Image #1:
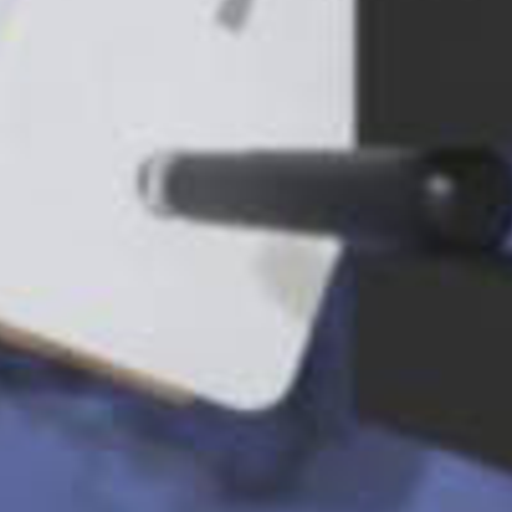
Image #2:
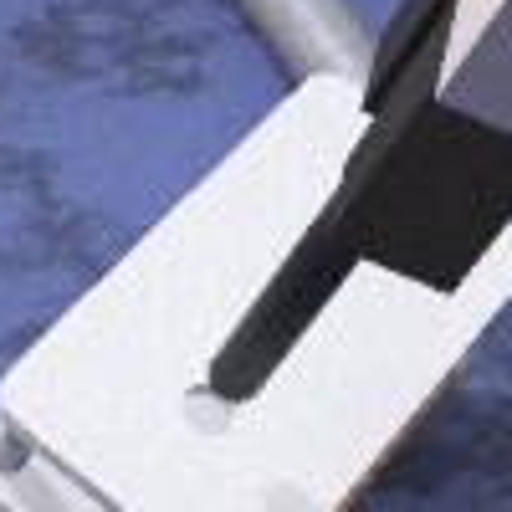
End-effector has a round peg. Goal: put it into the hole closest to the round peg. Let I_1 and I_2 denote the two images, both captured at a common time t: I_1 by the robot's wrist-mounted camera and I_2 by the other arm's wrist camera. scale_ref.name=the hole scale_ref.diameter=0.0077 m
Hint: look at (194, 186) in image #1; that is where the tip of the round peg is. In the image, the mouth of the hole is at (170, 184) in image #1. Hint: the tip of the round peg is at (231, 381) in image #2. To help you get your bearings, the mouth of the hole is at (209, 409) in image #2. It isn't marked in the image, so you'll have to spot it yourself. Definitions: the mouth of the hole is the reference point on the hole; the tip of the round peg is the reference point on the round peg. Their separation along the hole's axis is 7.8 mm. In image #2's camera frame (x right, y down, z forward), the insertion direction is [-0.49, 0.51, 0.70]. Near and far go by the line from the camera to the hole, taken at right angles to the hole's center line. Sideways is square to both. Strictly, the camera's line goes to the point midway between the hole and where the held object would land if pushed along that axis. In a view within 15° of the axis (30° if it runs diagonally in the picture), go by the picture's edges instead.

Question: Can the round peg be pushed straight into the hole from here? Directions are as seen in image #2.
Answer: Yes. It's lined up and straight, so slide it straight in.

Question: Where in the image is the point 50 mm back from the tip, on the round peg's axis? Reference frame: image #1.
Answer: (412, 198)

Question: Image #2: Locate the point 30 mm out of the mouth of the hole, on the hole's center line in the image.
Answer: (298, 292)

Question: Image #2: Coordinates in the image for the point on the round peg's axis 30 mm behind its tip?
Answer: (323, 258)

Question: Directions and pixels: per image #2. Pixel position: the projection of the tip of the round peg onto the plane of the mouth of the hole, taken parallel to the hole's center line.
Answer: (209, 410)

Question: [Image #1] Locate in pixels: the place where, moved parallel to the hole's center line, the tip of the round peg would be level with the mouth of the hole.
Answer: (170, 184)
